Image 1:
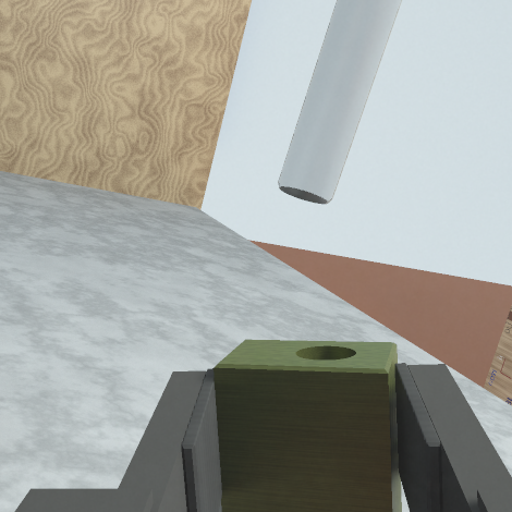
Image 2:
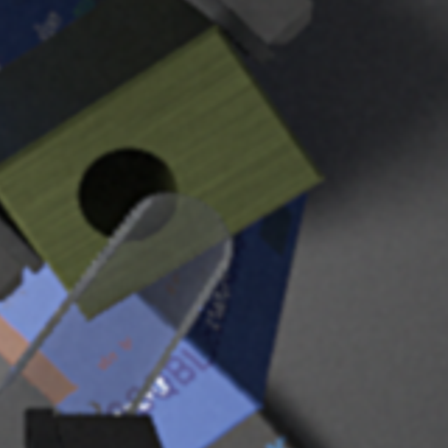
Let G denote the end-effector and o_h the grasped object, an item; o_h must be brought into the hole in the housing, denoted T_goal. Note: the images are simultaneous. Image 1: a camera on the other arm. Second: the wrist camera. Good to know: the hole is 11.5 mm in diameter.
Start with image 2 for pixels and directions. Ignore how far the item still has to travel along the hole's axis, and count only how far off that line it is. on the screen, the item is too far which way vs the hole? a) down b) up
b

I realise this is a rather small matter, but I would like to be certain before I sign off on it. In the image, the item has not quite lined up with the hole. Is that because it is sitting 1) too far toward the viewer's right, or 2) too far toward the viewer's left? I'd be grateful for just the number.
1

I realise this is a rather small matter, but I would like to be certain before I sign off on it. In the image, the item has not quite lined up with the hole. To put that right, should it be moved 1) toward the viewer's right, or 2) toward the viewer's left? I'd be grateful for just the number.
2

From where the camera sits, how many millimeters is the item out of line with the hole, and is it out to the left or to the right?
2 mm, to the right

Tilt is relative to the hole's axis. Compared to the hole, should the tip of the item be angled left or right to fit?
Left.

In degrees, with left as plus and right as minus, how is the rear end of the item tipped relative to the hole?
+20°

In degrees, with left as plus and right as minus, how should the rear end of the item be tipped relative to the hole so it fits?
-20°

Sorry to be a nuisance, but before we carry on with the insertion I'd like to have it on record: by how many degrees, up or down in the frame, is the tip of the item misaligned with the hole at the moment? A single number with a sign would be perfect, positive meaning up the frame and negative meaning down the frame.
+9°

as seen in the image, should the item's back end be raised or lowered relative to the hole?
it should be raised.

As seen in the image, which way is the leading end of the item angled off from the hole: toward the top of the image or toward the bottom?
top
